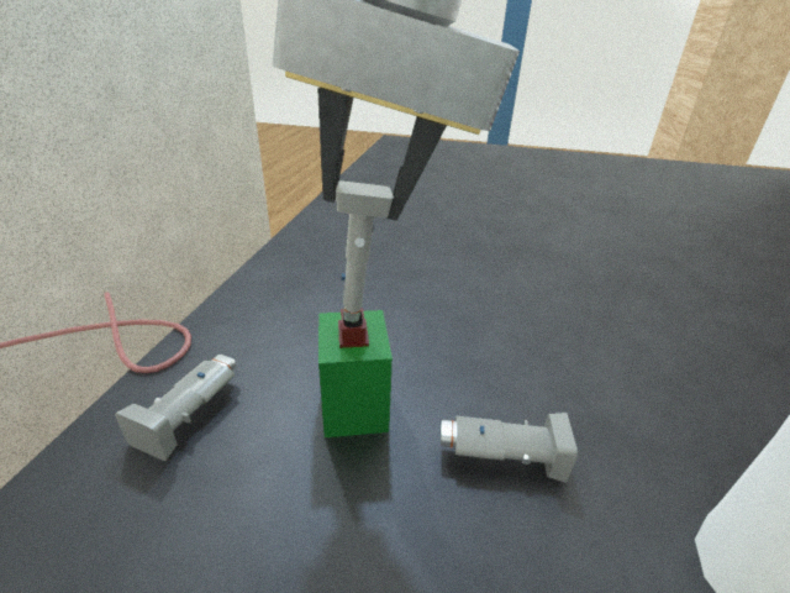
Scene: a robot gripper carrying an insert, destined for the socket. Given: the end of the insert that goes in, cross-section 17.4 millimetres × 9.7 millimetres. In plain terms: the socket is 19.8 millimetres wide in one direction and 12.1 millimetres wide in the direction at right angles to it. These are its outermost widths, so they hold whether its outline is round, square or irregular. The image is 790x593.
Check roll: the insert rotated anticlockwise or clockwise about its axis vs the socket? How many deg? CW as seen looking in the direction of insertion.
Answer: 4° clockwise
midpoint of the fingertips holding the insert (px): [360, 209]
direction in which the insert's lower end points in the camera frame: [-0.13, 0.91, 0.40]
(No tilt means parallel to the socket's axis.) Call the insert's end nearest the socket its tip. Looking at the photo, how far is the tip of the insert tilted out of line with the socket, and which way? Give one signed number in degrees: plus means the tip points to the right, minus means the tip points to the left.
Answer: -6°
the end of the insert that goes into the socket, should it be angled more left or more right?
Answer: right
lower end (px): [351, 315]
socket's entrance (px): [352, 318]
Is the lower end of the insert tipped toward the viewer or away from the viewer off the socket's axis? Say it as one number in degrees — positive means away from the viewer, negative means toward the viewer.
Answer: -8
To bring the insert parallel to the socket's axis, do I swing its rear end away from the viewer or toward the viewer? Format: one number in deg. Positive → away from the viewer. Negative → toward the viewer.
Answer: -8
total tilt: 10°
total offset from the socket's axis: 2 mm
